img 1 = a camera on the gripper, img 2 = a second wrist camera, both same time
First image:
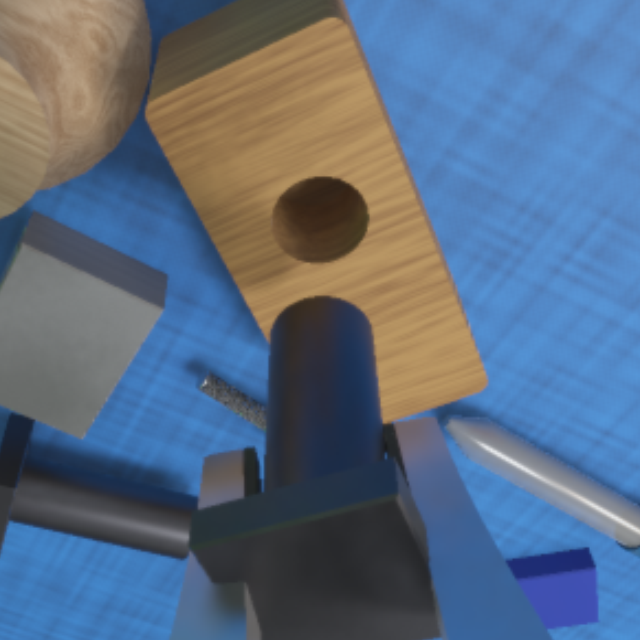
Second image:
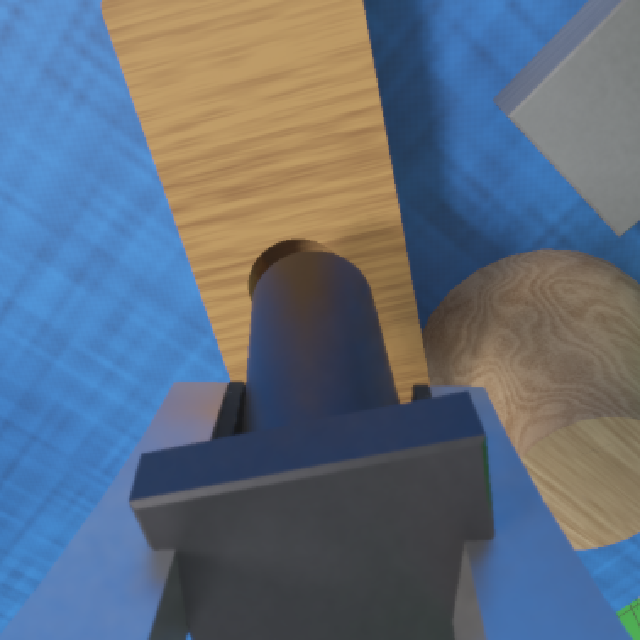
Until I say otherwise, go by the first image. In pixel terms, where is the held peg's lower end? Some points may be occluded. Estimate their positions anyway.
[321, 332]
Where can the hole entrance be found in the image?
[319, 221]
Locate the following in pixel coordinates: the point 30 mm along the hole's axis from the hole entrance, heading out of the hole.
[331, 303]
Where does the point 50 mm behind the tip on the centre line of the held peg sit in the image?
[327, 538]
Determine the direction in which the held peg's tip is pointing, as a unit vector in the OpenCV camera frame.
[0.07, -0.60, 0.80]
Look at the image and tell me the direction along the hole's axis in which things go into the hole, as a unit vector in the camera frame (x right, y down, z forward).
[0.03, -0.59, 0.81]
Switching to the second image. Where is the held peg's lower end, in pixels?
[312, 303]
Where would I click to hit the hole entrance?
[299, 287]
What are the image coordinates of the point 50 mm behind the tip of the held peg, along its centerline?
[331, 520]
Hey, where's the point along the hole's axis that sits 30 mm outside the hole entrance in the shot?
[293, 366]
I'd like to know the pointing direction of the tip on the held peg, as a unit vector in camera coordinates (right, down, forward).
[-0.05, -0.55, 0.83]
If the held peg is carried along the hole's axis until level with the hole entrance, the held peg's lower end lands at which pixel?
[314, 243]
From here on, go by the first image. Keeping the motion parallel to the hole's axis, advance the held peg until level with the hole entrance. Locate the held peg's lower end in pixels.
[312, 261]
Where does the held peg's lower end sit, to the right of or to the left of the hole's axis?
Left
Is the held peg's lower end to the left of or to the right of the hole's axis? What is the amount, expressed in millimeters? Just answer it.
Left, 2 mm
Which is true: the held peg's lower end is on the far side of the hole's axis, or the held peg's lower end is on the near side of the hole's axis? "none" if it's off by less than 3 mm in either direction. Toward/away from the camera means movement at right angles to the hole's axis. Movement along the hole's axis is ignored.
Far side
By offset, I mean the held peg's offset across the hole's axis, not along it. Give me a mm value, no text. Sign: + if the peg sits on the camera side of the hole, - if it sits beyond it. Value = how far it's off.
-9
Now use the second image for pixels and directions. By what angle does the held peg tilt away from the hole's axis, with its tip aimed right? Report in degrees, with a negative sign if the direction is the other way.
-3
